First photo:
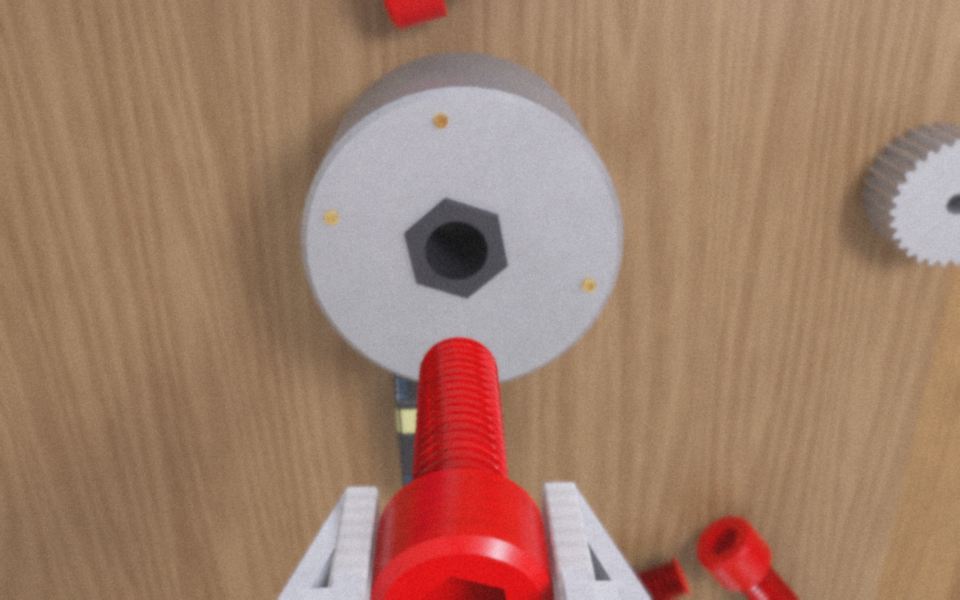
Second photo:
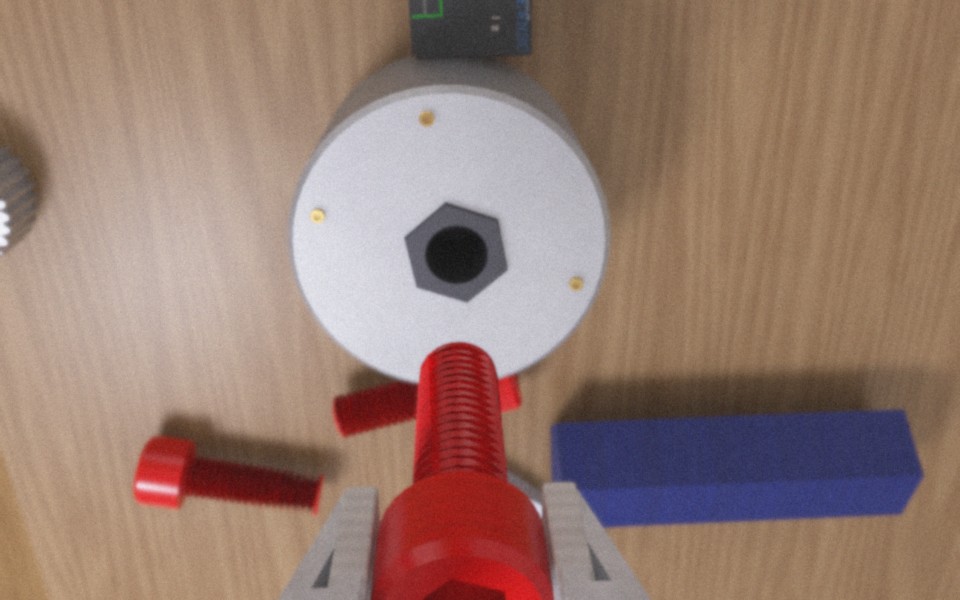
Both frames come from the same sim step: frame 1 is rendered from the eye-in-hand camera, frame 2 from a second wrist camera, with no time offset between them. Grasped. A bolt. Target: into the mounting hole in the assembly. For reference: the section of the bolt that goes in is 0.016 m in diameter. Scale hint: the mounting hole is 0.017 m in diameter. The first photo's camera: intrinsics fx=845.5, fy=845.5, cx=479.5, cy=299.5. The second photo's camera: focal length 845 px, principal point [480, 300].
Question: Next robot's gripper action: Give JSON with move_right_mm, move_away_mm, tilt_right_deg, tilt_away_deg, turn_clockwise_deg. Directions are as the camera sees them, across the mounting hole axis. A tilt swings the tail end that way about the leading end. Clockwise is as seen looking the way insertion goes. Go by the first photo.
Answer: {"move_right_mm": 0.0, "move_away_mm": 0.0, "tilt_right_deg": 0, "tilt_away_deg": 0, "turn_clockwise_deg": 0}
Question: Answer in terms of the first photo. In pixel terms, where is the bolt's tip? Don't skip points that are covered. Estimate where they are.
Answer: [458, 369]
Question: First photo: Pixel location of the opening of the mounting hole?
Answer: [456, 251]
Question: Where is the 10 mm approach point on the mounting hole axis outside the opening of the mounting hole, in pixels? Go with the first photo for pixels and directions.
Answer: [456, 265]
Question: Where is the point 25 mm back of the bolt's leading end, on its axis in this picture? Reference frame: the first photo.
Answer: [459, 442]
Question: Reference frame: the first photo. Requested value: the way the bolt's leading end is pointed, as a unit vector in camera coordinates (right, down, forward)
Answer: [-0.03, -0.43, 0.90]
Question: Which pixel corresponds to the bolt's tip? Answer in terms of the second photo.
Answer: [458, 374]
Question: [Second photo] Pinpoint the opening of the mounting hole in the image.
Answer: [456, 255]
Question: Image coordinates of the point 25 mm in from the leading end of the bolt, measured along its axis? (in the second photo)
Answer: [459, 446]
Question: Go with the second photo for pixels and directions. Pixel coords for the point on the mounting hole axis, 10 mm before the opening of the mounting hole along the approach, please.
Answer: [456, 269]
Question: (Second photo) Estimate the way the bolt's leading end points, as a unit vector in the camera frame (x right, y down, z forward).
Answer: [-0.03, -0.42, 0.91]
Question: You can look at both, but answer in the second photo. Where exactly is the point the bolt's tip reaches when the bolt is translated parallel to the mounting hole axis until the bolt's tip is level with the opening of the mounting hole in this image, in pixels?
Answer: [456, 255]
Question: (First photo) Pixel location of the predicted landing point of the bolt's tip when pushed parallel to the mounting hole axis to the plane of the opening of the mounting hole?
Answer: [456, 251]
